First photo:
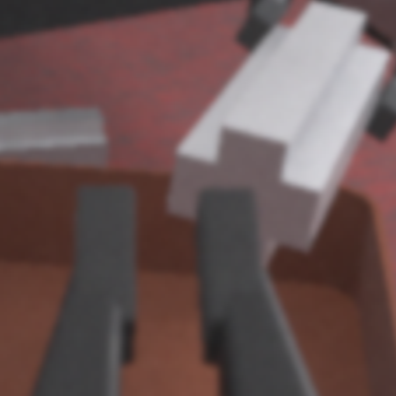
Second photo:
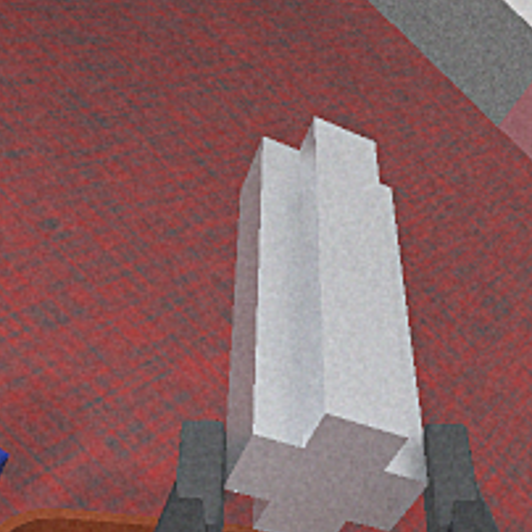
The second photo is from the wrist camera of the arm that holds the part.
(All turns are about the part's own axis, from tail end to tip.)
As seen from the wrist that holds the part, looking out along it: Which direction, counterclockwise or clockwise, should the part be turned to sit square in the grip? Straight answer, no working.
Counterclockwise
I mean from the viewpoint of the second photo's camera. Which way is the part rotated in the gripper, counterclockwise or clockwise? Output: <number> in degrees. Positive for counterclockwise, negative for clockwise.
-22
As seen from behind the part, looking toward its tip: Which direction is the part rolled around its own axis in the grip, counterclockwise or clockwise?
Clockwise
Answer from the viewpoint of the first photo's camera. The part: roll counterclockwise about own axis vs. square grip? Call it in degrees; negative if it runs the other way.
22
